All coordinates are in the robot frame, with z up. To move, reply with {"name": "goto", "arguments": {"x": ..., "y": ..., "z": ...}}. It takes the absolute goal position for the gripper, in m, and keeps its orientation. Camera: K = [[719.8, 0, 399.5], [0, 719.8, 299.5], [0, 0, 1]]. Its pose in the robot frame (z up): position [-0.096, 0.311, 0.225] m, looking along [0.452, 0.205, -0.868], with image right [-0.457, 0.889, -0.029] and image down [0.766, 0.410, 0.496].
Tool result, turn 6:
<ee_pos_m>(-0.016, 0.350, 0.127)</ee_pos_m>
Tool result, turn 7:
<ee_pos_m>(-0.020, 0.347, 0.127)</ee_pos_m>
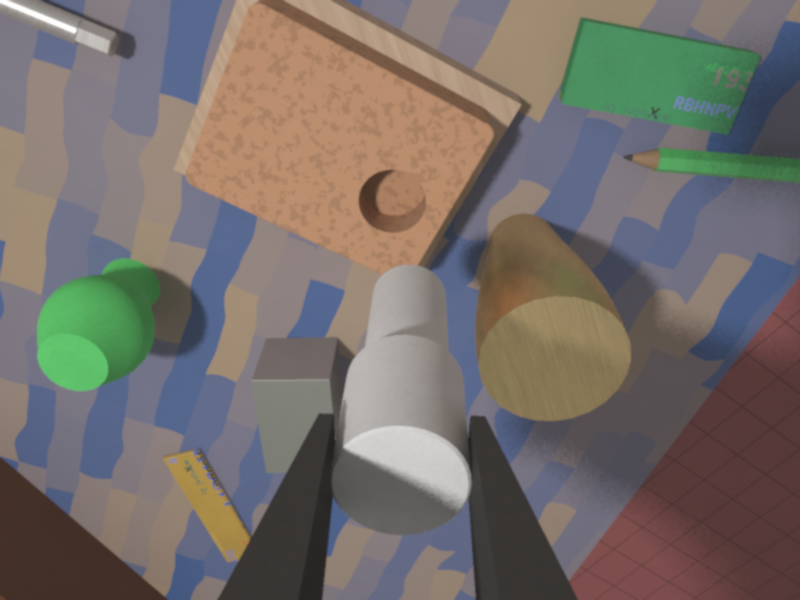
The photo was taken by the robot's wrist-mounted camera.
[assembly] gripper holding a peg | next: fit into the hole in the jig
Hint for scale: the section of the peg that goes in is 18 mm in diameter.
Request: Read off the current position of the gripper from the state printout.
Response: (-0.020, 0.347, 0.127)
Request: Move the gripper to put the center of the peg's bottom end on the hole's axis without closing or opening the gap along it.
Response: {"name": "goto", "arguments": {"x": -0.025, "y": 0.338, "z": 0.127}}
